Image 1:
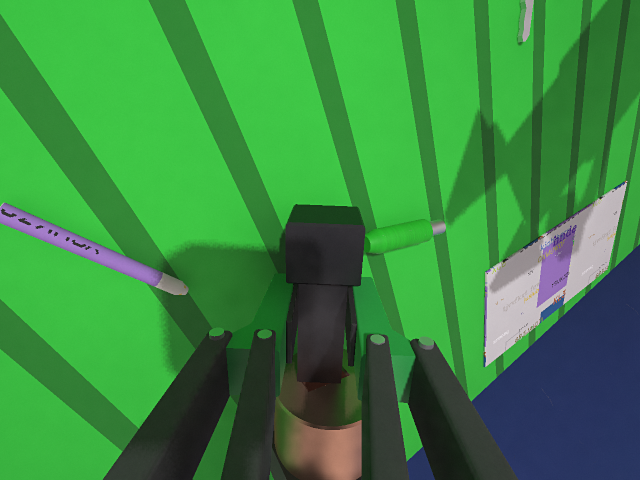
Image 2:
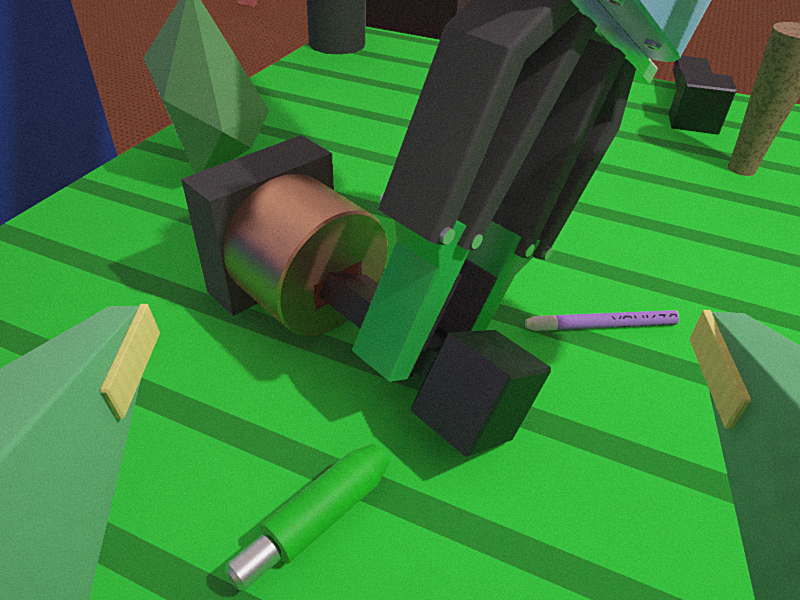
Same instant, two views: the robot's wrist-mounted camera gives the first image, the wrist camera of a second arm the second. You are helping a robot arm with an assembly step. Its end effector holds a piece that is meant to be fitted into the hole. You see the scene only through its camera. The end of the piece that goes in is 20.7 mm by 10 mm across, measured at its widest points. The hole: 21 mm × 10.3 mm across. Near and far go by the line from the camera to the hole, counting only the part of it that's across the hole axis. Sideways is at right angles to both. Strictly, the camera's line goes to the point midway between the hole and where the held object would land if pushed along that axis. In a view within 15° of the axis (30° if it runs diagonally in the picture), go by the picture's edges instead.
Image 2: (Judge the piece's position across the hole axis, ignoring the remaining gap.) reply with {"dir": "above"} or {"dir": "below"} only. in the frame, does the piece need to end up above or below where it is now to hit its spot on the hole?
{"dir": "below"}
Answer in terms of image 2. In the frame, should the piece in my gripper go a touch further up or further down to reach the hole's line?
down
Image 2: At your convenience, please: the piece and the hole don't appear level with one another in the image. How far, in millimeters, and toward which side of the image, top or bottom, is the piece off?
Toward the top, 1 mm
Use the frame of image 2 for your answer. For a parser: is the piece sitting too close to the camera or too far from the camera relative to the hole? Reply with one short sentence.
It is too far from the camera.
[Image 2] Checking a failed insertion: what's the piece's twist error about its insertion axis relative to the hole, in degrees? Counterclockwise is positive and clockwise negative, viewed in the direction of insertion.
-31°
